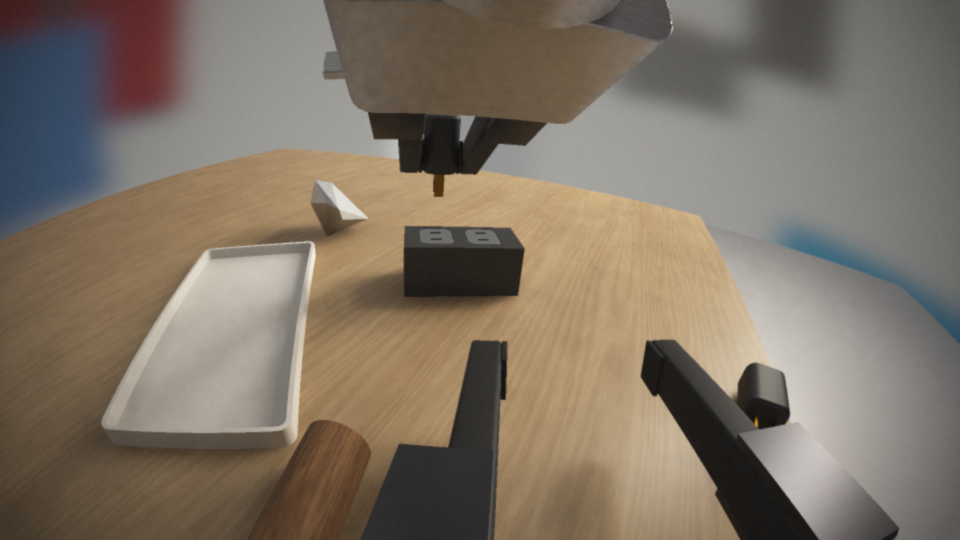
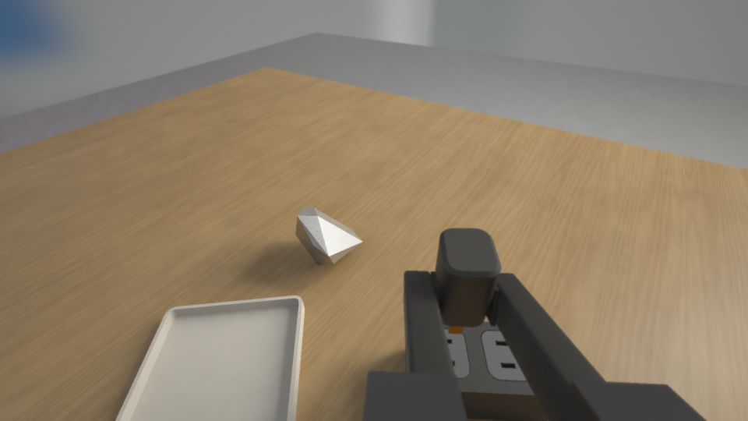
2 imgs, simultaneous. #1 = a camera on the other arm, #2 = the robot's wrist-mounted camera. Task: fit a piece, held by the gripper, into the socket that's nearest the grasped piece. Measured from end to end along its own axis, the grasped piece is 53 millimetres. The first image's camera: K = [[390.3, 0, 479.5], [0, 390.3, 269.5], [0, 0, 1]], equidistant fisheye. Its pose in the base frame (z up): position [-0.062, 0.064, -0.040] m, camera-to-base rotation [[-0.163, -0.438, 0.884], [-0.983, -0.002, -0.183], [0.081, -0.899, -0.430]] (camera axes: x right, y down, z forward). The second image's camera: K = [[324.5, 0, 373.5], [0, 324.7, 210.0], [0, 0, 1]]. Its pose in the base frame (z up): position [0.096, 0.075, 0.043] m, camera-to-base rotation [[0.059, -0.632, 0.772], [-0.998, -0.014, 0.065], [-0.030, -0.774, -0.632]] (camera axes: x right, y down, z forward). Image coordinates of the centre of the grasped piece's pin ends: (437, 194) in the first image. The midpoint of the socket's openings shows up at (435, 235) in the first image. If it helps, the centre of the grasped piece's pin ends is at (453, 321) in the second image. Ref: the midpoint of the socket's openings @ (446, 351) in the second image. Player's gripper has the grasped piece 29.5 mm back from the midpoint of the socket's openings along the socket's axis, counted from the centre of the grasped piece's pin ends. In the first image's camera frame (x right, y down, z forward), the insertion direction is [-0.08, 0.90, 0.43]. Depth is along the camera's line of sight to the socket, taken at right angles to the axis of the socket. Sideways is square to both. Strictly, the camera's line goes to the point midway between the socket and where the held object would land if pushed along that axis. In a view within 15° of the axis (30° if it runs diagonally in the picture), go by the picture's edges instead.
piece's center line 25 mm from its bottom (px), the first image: (439, 157)
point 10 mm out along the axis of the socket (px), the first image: (436, 222)
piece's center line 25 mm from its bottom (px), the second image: (459, 291)
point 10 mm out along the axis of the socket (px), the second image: (448, 342)
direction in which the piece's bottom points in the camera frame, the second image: [0.03, 0.77, 0.63]
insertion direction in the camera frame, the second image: [0.03, 0.77, 0.63]
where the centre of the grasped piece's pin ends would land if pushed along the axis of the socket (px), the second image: (446, 350)
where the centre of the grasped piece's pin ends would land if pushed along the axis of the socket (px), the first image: (436, 235)
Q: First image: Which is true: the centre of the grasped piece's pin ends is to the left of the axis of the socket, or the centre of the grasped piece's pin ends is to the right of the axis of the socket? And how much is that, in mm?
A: 0.2 mm right
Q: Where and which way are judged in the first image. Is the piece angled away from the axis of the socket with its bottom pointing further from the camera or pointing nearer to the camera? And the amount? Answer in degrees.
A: 0.0 deg
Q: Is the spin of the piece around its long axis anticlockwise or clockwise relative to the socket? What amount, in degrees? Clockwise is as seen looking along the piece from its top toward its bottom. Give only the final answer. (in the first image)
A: 0.0 deg
